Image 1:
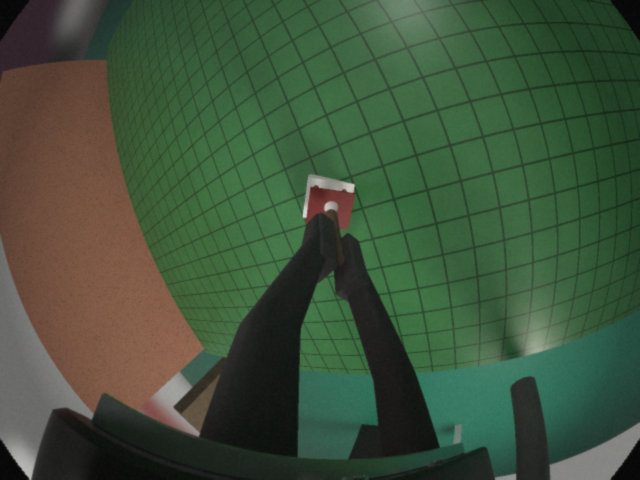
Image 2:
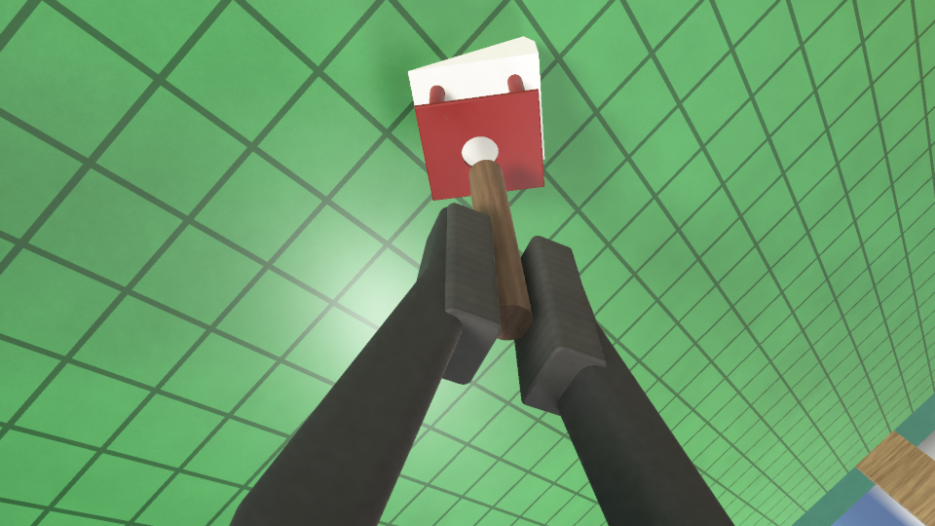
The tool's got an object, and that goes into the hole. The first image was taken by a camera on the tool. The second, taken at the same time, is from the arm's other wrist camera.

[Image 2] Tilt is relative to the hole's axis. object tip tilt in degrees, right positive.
-2

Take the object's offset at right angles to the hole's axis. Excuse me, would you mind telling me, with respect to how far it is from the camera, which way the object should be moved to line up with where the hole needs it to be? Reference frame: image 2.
Farther from the camera

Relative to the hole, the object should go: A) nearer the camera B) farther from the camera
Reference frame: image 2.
B

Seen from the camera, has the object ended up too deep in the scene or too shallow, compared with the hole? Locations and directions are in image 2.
Too shallow

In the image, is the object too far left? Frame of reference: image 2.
No

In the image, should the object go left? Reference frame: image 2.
Yes

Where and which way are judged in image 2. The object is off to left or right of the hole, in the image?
Right
